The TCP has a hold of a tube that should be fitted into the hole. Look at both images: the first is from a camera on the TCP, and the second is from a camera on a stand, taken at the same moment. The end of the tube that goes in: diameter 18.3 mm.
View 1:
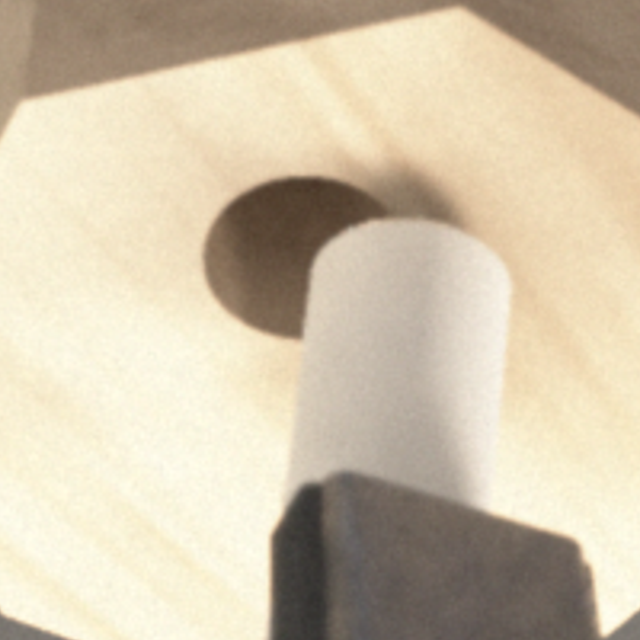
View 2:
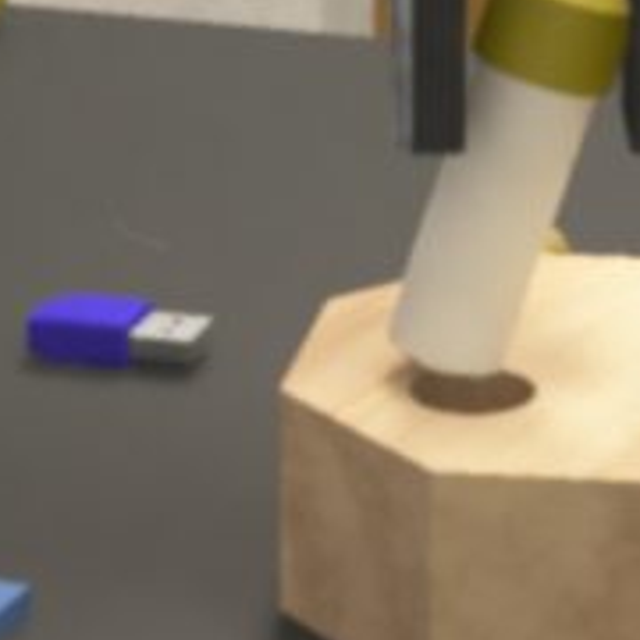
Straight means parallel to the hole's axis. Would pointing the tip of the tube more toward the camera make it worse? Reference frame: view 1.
Yes
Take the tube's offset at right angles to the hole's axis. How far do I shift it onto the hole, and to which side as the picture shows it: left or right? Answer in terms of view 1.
10.0 mm to the left
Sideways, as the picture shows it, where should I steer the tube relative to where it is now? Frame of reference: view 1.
Further left
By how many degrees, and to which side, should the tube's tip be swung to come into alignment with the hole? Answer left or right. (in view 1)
8 degrees, left
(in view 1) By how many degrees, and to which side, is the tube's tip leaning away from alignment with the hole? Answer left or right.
8 degrees, right
